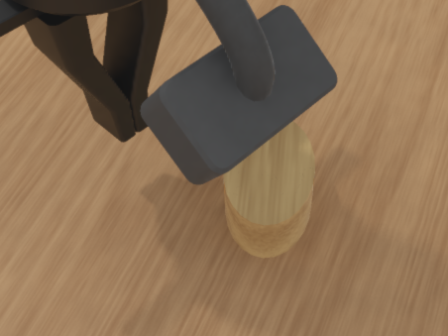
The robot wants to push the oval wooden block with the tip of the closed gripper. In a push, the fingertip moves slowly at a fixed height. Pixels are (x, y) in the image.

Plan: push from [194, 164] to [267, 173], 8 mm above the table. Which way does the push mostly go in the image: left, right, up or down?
right

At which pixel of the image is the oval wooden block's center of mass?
[268, 184]

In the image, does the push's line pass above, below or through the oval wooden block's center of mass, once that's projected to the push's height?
Above it

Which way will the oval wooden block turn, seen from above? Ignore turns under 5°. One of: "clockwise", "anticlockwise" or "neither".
clockwise
